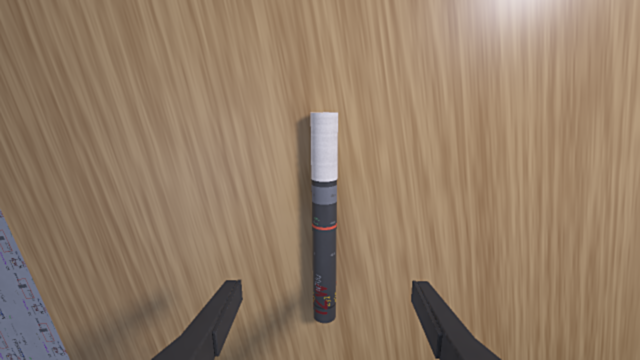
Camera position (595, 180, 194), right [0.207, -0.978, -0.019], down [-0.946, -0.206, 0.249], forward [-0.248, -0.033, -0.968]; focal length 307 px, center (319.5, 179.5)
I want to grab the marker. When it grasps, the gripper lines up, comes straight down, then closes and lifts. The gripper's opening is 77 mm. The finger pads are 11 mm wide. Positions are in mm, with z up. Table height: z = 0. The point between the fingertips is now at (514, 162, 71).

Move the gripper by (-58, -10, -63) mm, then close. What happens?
It's held firmly, and lifts cleanly.

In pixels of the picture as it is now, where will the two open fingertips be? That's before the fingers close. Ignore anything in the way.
(267, 309) and (377, 310)
